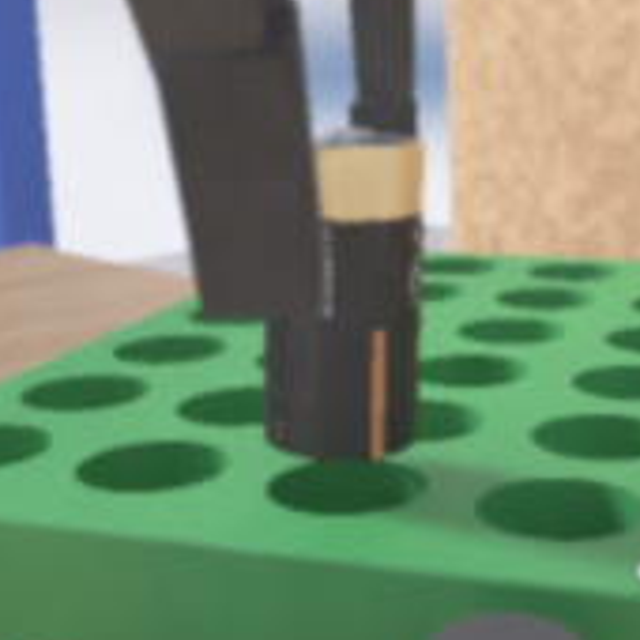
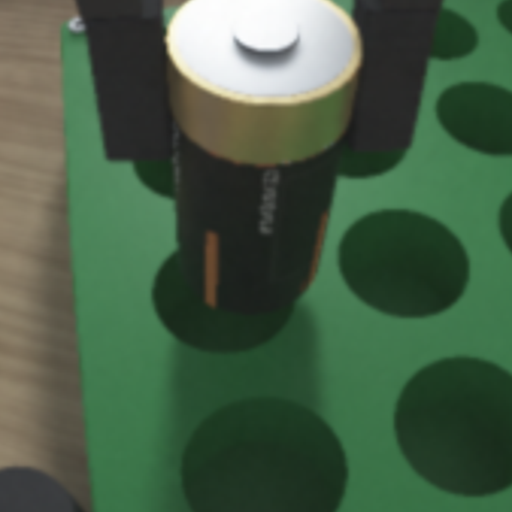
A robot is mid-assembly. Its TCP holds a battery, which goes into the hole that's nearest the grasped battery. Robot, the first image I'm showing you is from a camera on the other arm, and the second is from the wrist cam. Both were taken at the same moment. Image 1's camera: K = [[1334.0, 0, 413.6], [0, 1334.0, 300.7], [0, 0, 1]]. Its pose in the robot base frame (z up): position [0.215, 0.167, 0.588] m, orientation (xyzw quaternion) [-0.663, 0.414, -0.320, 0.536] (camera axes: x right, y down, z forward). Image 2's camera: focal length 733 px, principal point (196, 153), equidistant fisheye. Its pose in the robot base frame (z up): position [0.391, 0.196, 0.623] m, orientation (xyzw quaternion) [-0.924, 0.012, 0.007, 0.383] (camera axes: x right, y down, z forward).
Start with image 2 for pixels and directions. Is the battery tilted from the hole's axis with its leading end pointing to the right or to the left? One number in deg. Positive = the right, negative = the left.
-1
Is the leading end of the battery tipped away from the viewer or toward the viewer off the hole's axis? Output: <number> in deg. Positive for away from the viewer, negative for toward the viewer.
+2
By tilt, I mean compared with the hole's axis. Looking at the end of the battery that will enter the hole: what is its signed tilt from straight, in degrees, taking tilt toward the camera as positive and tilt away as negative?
-2°
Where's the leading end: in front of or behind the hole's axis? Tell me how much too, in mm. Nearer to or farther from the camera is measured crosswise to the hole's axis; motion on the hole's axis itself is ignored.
Behind, 4 mm
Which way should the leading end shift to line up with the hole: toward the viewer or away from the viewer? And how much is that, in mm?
Toward, 4 mm
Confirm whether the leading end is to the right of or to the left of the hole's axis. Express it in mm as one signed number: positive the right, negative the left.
+4
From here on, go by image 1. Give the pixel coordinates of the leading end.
(341, 436)
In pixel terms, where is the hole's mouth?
(346, 485)
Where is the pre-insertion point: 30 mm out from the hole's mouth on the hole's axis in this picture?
(340, 308)
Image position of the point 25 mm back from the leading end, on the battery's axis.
(342, 291)
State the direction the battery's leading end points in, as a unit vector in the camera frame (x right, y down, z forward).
[-0.02, 0.97, 0.23]
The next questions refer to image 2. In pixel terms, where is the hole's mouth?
(224, 290)
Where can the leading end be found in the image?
(248, 254)
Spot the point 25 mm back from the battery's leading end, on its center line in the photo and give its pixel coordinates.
(256, 162)
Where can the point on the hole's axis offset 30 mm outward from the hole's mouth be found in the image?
(225, 181)
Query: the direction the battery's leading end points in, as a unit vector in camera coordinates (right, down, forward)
[0.01, 0.68, 0.74]
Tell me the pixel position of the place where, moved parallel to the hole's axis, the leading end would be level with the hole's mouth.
(247, 275)
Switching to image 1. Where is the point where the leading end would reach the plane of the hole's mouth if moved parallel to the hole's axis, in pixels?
(342, 473)
